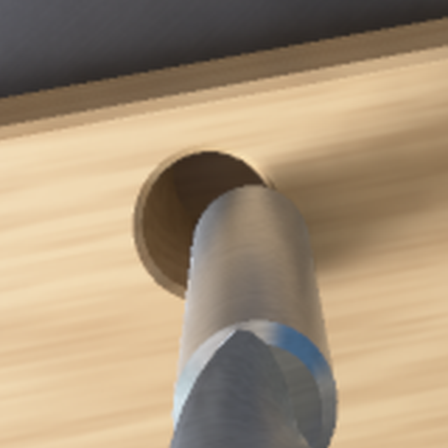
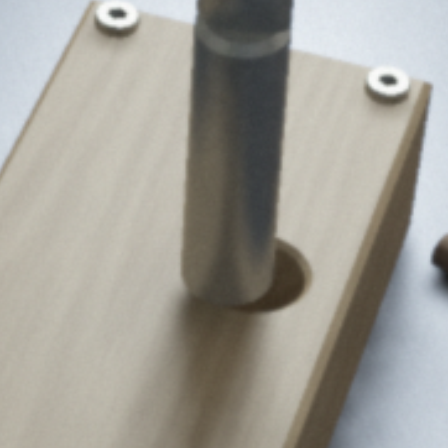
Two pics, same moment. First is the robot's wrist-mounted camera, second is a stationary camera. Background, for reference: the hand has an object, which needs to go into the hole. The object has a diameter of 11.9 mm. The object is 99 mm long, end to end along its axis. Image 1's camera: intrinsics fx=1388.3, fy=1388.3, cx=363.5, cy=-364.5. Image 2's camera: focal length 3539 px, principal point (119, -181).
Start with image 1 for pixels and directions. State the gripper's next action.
Tilt the object's rear end 5° to the left, pivoting on its leading end. Move the object 4.7 mm to the left and 1.6 mm toward the top of the picture. Then slide it straight in.
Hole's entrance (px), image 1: (207, 223)
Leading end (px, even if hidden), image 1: (251, 243)
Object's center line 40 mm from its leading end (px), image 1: (255, 390)
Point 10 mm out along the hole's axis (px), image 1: (196, 249)
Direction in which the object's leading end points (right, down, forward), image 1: [-0.09, 0.16, 0.98]
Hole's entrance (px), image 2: (252, 271)
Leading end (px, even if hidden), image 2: (226, 278)
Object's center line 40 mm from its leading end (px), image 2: (241, 45)
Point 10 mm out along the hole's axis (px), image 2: (259, 212)
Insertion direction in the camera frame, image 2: [-0.07, 0.82, 0.56]
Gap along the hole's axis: 1.7 mm
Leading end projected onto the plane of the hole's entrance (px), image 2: (225, 288)
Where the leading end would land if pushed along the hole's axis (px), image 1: (252, 239)
